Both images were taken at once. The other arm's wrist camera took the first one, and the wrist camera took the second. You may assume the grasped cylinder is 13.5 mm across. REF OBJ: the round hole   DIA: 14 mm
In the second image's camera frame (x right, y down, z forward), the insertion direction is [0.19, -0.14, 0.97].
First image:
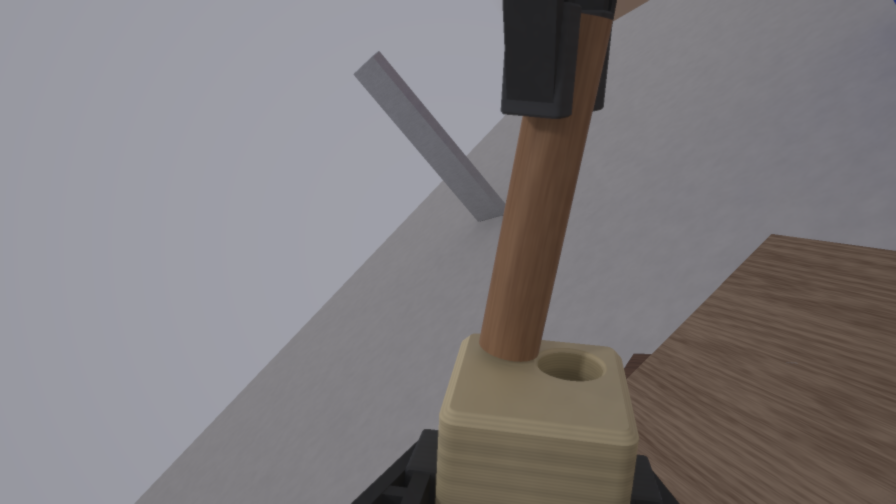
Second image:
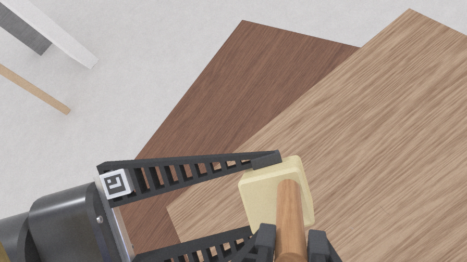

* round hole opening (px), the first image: (570, 363)
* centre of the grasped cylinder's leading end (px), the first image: (508, 347)
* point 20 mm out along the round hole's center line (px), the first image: (579, 276)
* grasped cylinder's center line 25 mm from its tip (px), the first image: (530, 241)
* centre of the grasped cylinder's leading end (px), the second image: (288, 189)
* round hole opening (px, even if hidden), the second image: (289, 211)
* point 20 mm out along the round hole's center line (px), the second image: (288, 225)
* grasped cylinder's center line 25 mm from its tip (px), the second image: (289, 210)
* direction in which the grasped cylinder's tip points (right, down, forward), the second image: [0.14, -0.25, 0.96]
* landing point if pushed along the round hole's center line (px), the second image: (288, 189)
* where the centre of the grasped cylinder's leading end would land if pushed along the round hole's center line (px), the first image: (508, 350)

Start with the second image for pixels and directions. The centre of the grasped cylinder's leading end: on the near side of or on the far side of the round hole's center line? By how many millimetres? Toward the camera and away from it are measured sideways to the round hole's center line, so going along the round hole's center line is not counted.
14 mm to the near side

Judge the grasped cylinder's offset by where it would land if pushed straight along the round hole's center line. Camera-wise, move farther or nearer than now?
Farther

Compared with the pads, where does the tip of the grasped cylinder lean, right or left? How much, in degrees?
3° left

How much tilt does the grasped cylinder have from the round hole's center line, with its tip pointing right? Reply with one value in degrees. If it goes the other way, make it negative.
-3

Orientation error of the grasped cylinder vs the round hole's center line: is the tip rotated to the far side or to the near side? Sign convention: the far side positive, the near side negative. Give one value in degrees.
-6

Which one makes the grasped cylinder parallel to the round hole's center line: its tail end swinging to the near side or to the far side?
near side

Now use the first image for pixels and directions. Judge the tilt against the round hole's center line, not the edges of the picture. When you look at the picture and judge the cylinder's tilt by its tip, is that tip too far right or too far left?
The tip is too far left.

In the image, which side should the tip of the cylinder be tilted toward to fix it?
Right

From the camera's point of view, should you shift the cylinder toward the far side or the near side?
The near side

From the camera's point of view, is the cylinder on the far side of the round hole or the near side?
The far side
